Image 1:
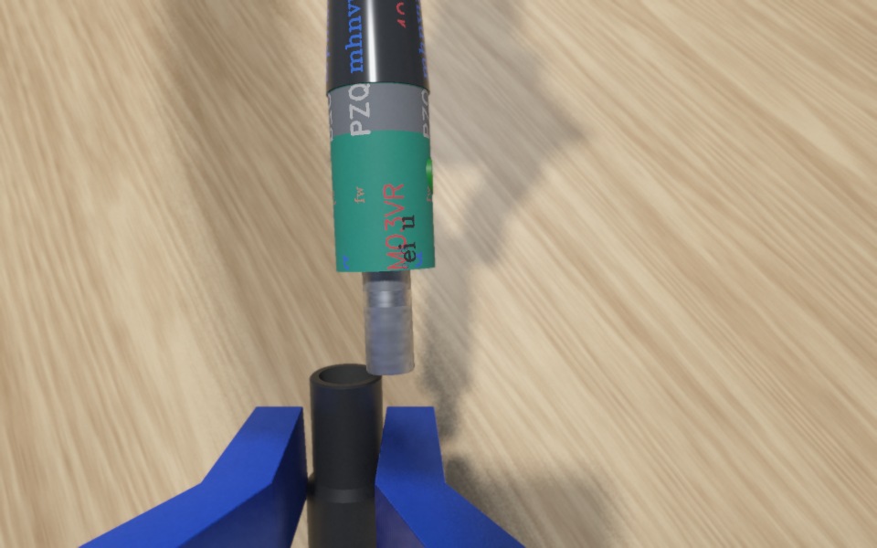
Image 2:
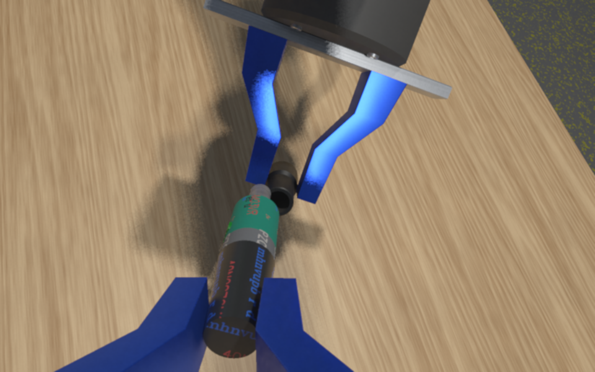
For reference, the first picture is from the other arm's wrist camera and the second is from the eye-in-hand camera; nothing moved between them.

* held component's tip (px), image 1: (390,370)
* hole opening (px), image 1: (346,374)
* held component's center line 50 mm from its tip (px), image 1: (378,105)
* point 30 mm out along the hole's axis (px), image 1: (341,220)
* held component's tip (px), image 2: (260,192)
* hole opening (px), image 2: (278,202)
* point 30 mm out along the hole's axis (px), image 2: (274,229)
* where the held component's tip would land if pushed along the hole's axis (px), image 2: (260,191)
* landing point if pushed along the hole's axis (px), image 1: (390,377)
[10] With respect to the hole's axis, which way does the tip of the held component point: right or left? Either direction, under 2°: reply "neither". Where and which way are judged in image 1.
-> neither
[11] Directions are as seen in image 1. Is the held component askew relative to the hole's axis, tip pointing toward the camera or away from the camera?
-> toward
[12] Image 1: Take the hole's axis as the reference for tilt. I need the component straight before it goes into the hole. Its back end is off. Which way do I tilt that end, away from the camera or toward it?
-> Toward the camera.
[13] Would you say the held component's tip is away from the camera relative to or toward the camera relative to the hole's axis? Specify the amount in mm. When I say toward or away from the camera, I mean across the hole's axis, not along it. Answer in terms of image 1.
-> toward, 3 mm
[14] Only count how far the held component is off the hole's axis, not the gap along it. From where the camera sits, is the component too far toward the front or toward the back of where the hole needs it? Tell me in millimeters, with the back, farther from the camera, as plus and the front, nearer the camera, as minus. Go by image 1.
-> -3 mm
